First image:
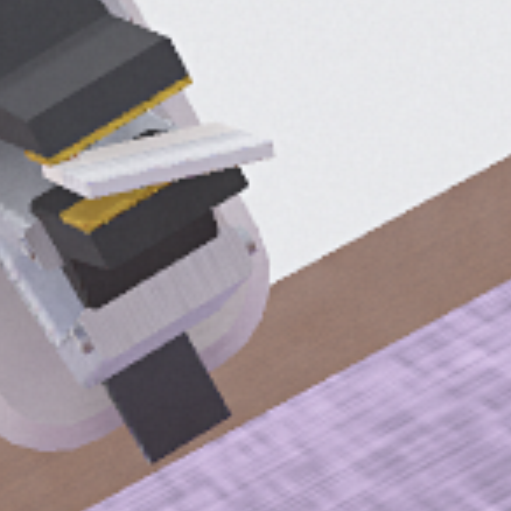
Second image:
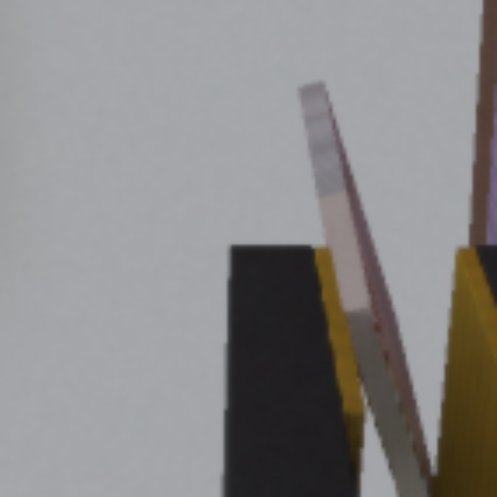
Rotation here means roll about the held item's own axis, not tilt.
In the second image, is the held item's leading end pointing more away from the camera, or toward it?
Away
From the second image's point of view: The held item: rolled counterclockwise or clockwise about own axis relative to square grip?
Counterclockwise
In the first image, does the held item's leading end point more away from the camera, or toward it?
Toward
